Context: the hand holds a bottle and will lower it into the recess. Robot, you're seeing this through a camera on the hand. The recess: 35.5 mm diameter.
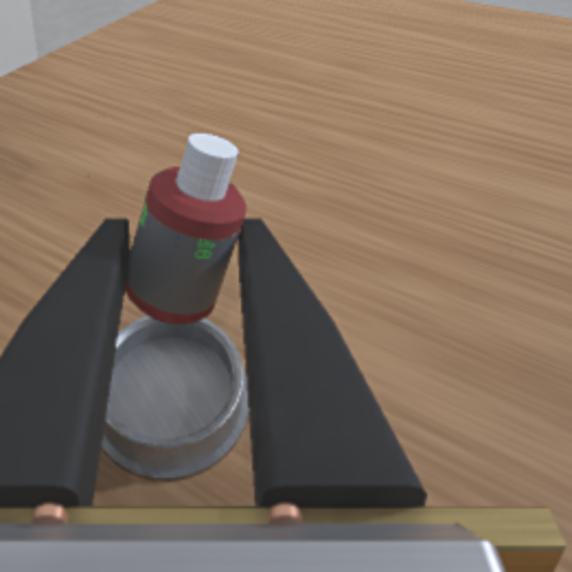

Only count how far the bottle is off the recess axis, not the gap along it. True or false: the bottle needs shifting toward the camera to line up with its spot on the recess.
True

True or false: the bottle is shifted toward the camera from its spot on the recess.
False

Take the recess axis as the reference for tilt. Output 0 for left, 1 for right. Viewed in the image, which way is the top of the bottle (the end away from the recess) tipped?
1

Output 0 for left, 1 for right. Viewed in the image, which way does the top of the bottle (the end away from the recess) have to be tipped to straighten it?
0

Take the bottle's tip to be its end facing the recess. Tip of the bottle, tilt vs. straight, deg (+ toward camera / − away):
9°

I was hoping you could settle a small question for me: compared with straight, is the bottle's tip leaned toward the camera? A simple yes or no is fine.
Yes

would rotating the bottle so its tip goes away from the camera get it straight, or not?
yes
